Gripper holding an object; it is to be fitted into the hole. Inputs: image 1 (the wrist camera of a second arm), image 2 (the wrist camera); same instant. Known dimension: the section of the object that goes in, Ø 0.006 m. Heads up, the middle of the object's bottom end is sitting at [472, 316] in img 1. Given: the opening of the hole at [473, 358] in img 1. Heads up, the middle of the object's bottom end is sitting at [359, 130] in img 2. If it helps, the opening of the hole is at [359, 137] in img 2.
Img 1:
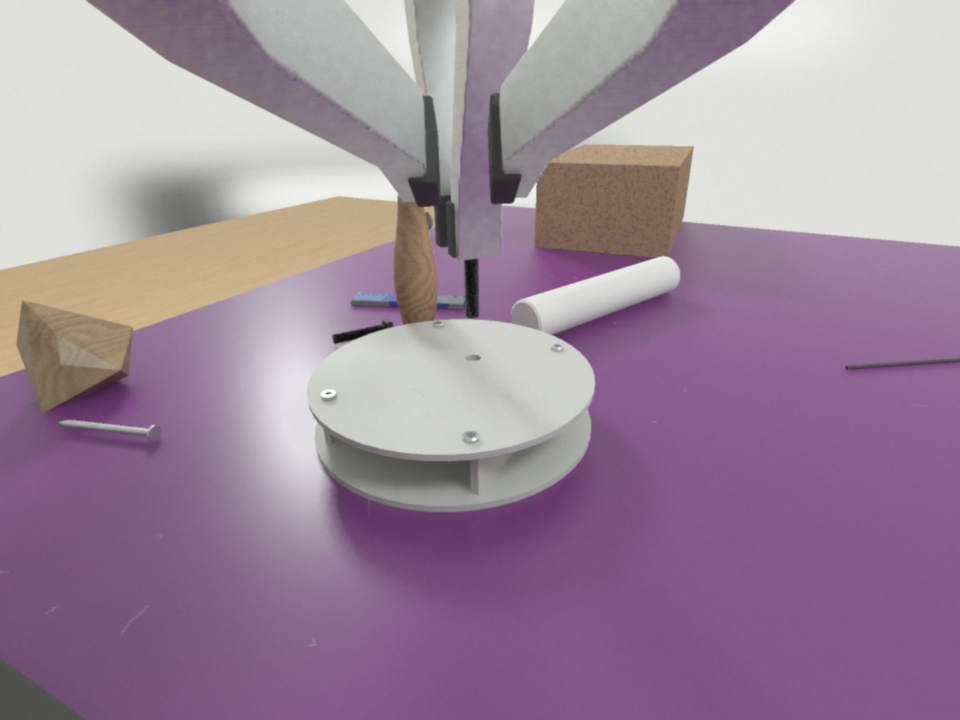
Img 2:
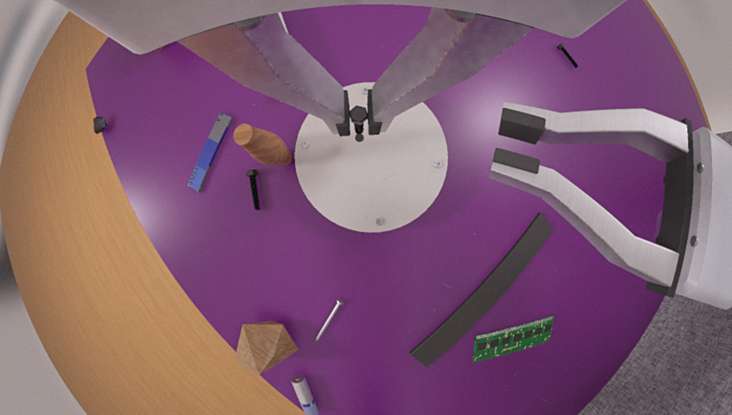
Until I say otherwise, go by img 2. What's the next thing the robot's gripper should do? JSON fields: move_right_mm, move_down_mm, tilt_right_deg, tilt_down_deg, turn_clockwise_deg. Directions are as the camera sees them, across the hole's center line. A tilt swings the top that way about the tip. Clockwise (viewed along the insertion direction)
{"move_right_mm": 0.0, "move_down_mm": 0.1, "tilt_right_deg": 0, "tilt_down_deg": 0, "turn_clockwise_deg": 0}
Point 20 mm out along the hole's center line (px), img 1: [471, 314]
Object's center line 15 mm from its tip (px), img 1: [471, 281]
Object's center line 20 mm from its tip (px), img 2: [358, 121]
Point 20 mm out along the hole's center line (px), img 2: [359, 130]
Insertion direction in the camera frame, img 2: [-0.01, -0.02, 1.00]
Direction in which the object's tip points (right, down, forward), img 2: [-0.02, -0.02, 1.00]
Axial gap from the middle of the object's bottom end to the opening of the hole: 19.1 mm
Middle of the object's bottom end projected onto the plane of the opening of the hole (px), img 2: [359, 137]
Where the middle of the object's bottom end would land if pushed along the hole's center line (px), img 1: [473, 357]
